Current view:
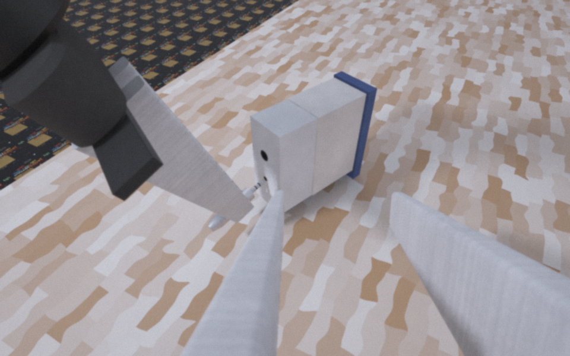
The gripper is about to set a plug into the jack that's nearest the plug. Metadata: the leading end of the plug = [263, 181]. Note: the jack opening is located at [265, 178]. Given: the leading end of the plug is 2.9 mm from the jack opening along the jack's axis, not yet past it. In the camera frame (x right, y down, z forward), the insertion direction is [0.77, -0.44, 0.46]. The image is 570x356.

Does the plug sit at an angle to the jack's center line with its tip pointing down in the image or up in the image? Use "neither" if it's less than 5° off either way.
up

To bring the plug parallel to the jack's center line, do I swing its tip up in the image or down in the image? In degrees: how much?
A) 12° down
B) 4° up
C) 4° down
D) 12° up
A
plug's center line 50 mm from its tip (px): [213, 225]
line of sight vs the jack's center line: 65°
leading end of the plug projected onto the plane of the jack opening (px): [266, 179]
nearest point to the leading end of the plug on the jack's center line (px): [262, 180]
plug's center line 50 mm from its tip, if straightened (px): [205, 213]
